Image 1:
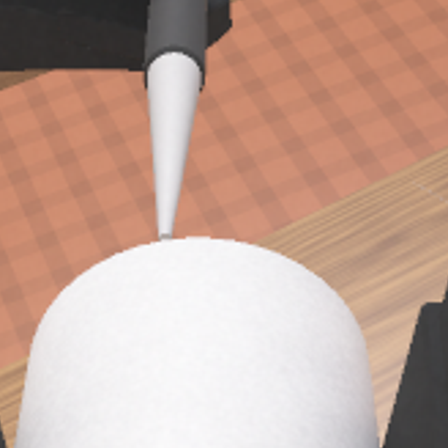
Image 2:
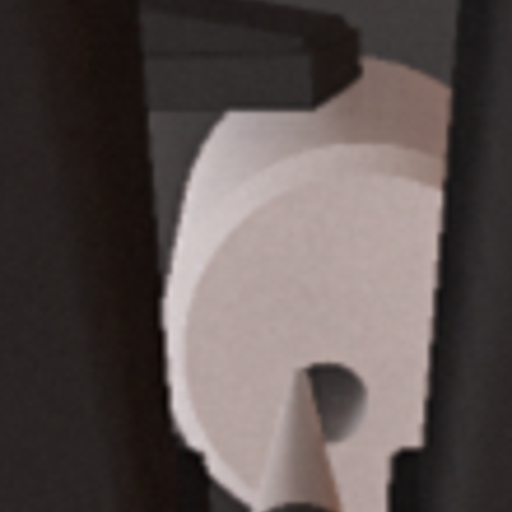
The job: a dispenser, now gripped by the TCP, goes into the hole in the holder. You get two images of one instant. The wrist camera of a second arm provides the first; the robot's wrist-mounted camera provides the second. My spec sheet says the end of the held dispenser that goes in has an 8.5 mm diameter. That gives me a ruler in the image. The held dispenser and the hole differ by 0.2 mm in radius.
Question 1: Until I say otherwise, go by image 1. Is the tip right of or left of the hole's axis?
Left

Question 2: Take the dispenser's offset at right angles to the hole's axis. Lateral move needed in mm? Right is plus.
9 mm

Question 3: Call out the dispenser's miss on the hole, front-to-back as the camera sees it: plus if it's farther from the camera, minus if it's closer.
-2 mm
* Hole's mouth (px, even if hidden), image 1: x=237, y=349
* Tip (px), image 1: x=164, y=238
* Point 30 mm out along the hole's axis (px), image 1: x=236, y=212
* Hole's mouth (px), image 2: x=326, y=403
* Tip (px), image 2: x=298, y=377
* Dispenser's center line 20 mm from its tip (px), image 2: x=298, y=451
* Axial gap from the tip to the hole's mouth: 2.0 cm
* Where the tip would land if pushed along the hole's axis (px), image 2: x=298, y=315
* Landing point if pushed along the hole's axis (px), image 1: x=159, y=333

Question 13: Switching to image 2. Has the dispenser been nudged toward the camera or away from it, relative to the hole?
Toward it
